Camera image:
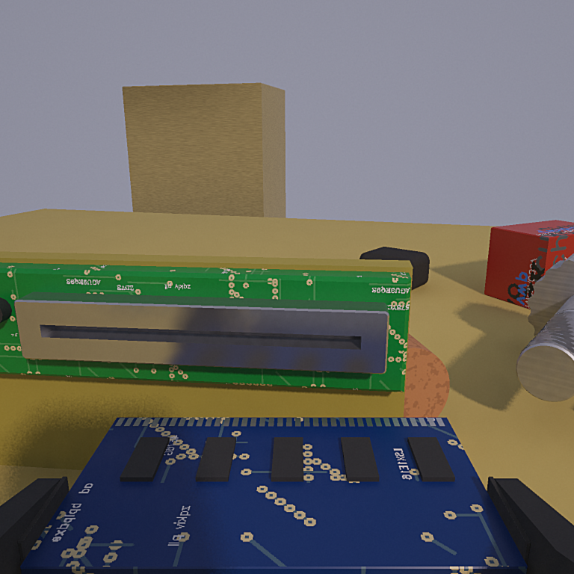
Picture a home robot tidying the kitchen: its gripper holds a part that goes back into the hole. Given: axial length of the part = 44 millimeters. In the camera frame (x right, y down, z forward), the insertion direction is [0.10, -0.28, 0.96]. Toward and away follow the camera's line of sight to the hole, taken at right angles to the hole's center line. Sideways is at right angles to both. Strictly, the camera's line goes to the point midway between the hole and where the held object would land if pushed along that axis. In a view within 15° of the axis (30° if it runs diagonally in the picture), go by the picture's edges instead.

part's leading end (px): (281, 420)
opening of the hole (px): (196, 336)
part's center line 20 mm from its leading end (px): (279, 473)
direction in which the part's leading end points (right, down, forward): [0.00, -0.27, 0.96]
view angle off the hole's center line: 27 degrees
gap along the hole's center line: 6 mm
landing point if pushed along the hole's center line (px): (285, 407)
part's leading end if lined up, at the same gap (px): (188, 346)

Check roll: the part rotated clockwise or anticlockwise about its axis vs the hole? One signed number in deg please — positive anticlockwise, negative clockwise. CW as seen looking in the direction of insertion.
0

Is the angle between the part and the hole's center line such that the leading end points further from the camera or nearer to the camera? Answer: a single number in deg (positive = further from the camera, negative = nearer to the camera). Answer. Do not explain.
3

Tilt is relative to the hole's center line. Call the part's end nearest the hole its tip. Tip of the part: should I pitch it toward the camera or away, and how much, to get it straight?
Toward, 3°

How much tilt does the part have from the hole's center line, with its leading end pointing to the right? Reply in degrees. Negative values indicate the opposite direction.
-5

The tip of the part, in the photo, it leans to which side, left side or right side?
left

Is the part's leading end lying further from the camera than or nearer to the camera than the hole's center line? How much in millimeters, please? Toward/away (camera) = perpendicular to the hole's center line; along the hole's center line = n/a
7 mm further

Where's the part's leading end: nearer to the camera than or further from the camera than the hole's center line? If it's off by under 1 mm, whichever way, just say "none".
further

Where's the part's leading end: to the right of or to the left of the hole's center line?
right
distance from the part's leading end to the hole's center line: 27 mm
